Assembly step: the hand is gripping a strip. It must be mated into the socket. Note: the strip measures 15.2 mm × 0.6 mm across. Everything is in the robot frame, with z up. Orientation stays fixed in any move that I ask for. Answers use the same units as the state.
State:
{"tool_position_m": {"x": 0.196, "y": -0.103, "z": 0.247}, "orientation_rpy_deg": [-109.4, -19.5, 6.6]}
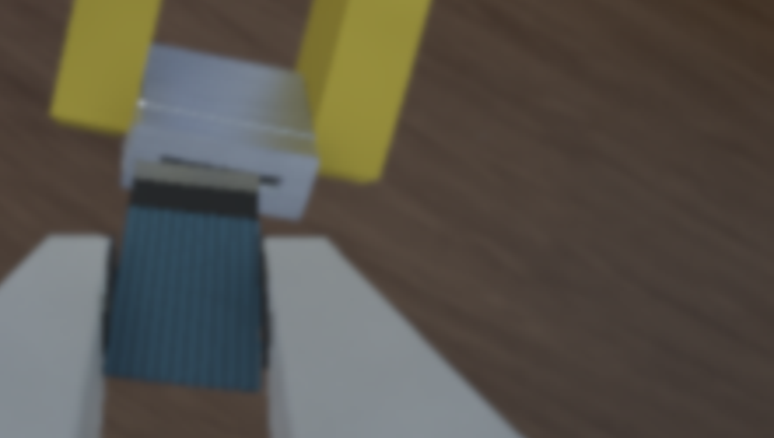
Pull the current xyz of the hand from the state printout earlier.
{"x": 0.196, "y": -0.103, "z": 0.247}
